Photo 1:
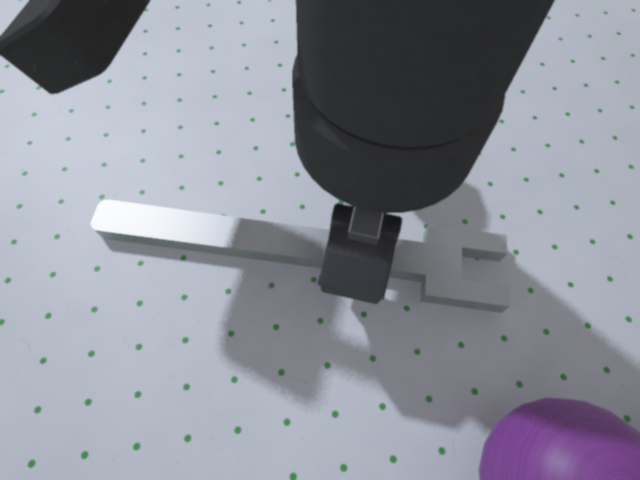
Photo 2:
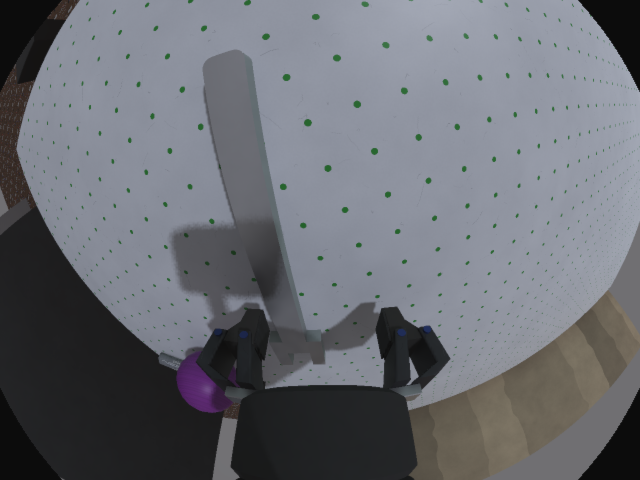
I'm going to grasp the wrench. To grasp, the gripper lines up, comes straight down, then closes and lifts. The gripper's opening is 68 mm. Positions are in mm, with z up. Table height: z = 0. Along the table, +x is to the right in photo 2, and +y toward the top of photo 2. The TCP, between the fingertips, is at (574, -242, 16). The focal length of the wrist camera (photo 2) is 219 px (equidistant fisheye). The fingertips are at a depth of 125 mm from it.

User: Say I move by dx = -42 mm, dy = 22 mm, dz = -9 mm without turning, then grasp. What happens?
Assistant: It's held firmly, and lifts cleanly.

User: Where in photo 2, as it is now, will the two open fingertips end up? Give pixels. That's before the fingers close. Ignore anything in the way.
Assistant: (200, 282) and (308, 285)
